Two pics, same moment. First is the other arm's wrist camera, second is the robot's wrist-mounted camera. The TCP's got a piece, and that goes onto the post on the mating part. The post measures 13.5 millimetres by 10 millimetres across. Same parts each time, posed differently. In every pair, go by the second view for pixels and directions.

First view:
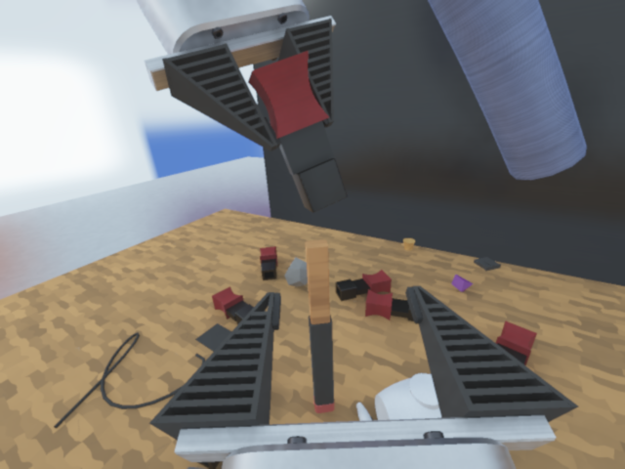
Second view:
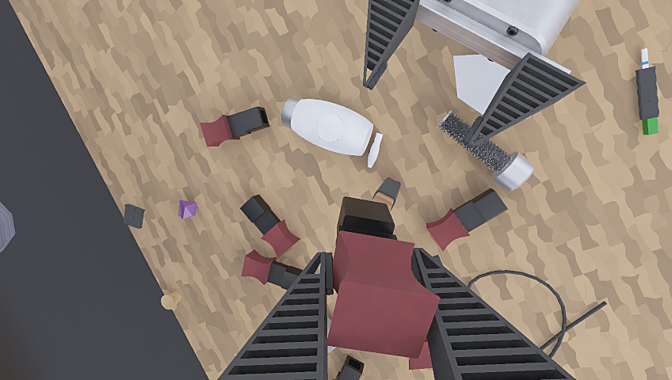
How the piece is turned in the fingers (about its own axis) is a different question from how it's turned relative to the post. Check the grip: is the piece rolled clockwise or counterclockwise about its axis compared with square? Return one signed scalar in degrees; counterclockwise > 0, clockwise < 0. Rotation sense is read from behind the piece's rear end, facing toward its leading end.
-13.6
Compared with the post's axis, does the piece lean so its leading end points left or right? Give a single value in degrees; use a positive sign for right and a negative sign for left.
-13.9
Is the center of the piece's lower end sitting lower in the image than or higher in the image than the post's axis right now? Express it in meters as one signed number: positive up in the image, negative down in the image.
0.009
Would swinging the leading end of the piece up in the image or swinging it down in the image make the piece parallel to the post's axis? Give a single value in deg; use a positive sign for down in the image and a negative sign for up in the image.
10.7
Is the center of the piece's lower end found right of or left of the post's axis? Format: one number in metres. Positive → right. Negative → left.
-0.002

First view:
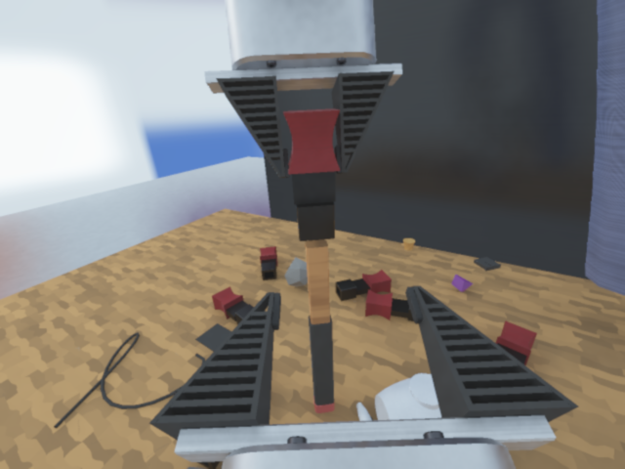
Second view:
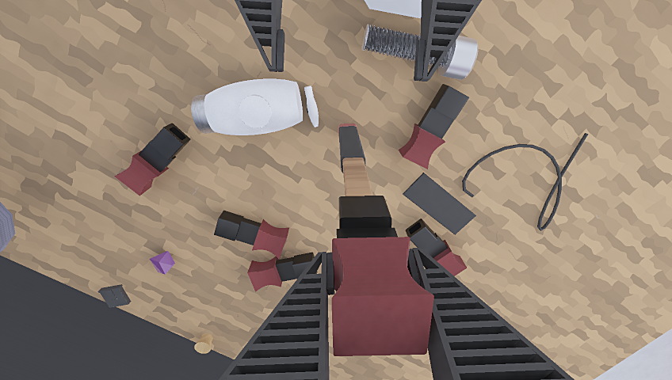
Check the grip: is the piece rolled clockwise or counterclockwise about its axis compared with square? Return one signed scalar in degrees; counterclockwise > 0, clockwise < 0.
-1.6
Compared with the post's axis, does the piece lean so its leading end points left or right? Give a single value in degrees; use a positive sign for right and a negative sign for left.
-0.2
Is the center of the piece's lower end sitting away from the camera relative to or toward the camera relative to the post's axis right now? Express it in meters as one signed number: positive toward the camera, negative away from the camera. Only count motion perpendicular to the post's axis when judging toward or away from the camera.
0.000
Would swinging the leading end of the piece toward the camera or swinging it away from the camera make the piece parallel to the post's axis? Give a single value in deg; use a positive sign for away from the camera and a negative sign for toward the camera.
-1.1
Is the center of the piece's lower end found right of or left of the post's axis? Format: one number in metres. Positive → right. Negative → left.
0.000

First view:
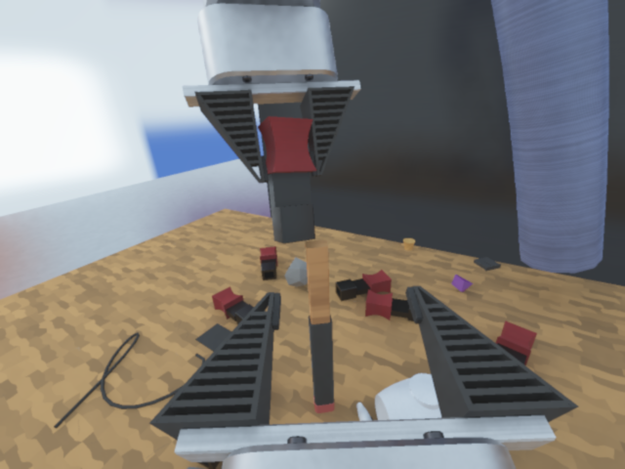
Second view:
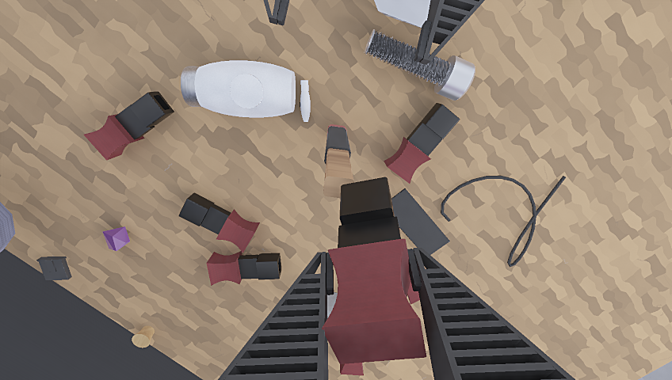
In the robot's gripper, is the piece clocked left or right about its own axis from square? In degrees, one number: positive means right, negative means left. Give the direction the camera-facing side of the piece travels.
-11.7
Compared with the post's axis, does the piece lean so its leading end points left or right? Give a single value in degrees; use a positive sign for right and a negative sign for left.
5.2
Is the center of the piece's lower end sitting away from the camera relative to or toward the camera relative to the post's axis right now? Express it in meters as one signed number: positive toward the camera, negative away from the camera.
-0.005
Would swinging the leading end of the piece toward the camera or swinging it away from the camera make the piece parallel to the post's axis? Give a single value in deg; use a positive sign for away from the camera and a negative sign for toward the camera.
16.8
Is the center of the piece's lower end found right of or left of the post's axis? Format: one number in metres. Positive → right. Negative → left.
0.012

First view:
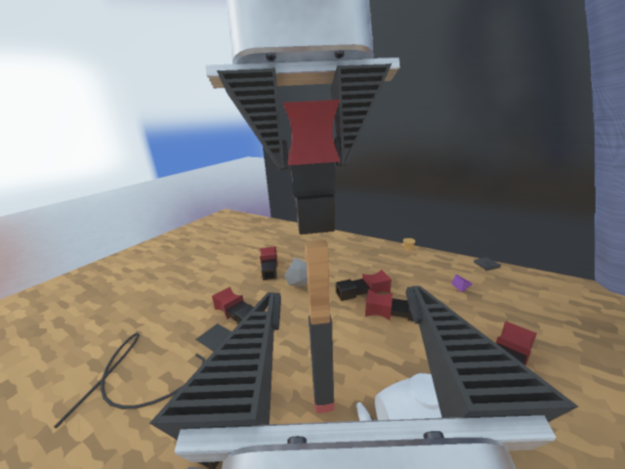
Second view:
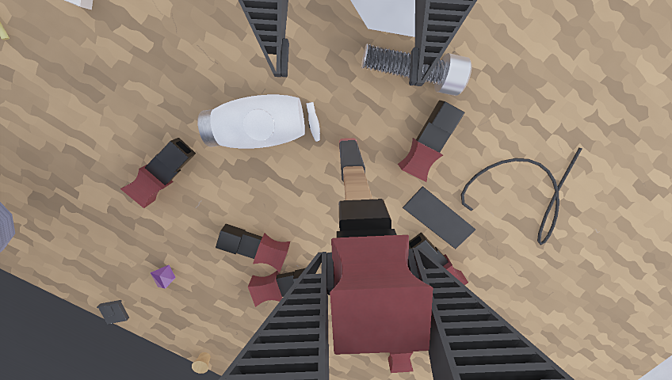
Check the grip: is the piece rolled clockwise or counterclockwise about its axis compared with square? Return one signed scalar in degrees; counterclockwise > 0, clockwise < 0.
0.0
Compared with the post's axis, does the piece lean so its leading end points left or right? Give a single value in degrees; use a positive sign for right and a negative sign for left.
0.0
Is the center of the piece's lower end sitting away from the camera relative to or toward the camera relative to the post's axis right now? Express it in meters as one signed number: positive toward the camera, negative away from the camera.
0.000
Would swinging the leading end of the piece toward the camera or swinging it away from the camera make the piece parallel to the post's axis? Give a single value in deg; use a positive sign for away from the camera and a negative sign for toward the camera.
0.0
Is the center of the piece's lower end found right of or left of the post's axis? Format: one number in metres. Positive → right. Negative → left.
0.000

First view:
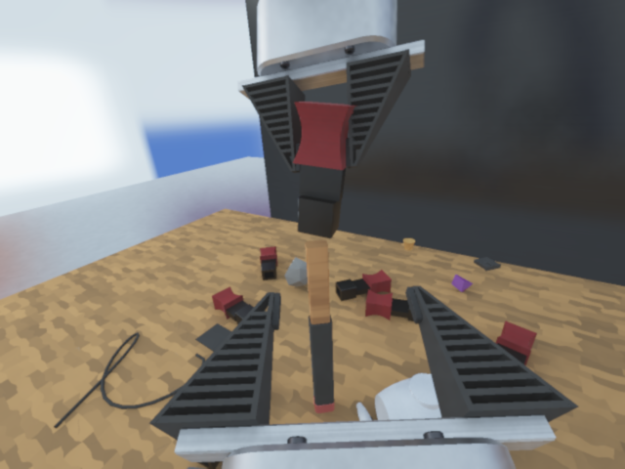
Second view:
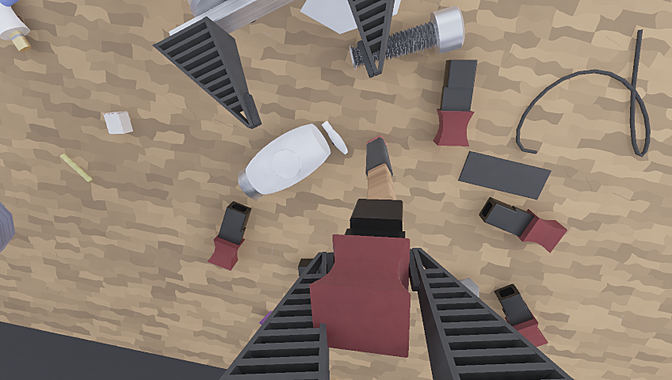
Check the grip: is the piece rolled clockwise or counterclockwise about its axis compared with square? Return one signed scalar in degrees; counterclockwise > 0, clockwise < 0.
0.0
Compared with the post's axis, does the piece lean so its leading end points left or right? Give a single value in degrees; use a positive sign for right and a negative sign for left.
6.4
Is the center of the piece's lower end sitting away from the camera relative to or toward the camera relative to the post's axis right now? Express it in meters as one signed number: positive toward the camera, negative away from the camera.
0.000
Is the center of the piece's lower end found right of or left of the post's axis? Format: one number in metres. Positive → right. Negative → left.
-0.002
